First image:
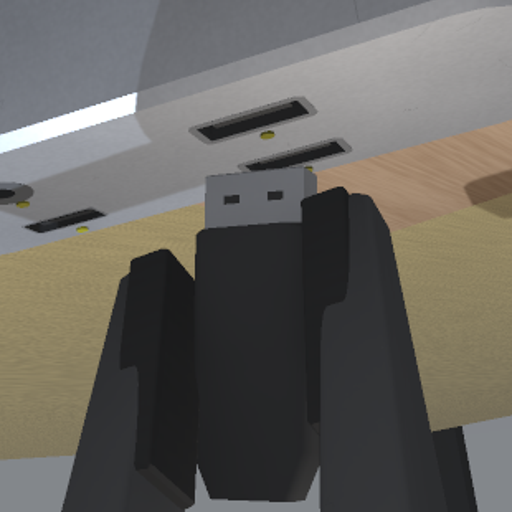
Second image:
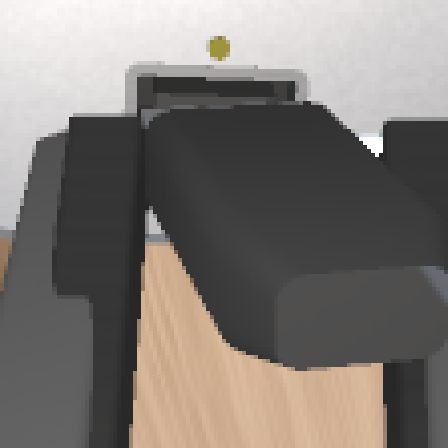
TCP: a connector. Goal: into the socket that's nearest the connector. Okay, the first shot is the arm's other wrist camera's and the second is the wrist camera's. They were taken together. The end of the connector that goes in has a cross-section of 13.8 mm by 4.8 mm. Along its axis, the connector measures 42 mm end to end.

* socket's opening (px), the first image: (252, 121)
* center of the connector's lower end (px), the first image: (261, 174)
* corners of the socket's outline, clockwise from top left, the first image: (195, 129), (297, 99), (309, 113), (211, 141)
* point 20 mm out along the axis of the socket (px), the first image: (275, 266)
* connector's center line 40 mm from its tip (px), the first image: (257, 487)
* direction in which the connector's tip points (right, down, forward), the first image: [0.01, -0.99, 0.13]
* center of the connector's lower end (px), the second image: (219, 131)
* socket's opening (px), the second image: (216, 105)
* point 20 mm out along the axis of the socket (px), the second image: (226, 179)
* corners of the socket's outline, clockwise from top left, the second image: (137, 74), (296, 81), (292, 136), (135, 130)
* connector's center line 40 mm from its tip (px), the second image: (356, 309)
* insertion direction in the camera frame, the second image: [-0.07, -0.37, 0.93]
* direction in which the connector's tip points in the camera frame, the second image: [-0.25, -0.35, 0.91]
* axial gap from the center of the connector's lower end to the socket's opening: 7.5 mm
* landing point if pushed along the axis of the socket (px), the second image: (216, 105)
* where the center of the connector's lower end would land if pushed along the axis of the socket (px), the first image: (252, 121)
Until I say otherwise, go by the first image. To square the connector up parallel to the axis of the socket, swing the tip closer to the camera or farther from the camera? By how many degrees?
farther, 4.5°
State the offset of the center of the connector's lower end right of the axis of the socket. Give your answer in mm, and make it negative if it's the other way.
0.0
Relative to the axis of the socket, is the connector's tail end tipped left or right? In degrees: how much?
left, 9.1°
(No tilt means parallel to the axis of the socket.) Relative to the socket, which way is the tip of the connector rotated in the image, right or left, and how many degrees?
Right, 9.1 degrees
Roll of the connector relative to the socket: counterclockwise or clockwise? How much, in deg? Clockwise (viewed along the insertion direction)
counterclockwise, 2.7°
